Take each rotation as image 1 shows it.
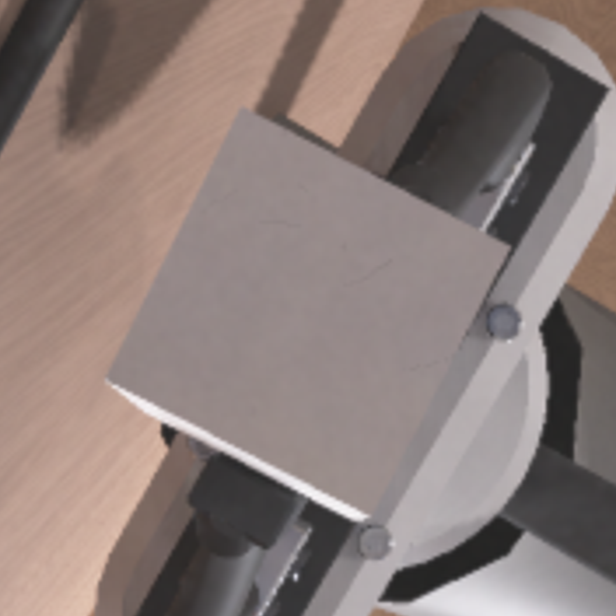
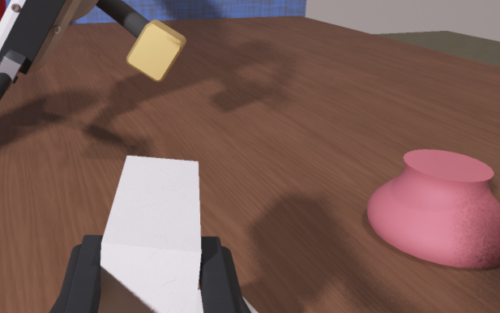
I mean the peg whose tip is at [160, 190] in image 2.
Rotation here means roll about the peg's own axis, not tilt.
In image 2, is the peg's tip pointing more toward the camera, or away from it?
away
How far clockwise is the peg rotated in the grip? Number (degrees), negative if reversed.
-3
